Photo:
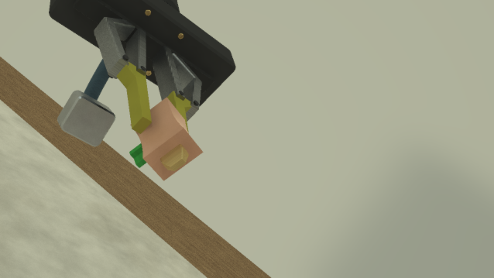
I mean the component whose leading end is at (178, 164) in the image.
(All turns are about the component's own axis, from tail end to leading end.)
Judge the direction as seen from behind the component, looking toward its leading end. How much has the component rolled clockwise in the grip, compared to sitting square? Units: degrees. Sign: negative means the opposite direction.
-18

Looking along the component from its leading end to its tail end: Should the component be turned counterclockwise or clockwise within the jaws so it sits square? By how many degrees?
counterclockwise, 18°
